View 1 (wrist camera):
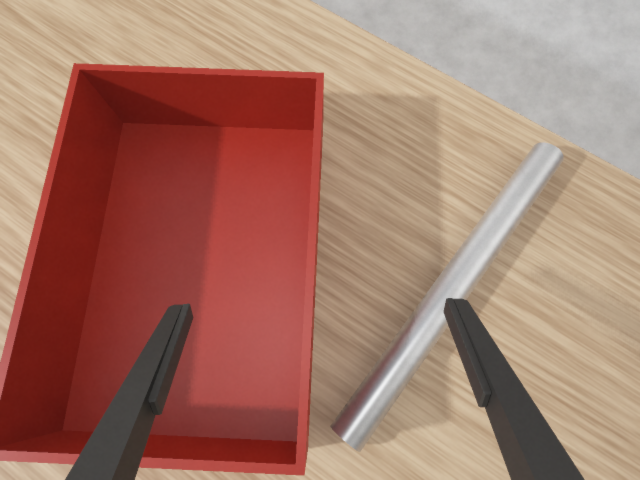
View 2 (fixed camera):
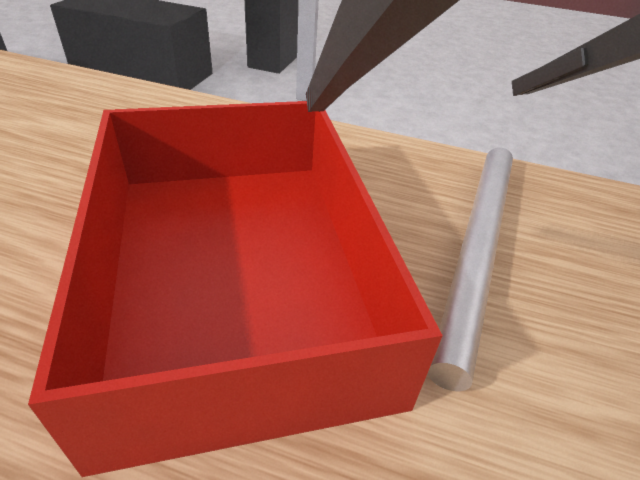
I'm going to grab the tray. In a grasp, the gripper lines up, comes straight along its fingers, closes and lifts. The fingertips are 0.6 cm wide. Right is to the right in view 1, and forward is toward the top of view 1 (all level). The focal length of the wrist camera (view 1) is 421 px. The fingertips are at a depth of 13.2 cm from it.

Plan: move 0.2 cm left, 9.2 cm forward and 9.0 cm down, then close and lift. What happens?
It's held firmly, and lifts cleanly.
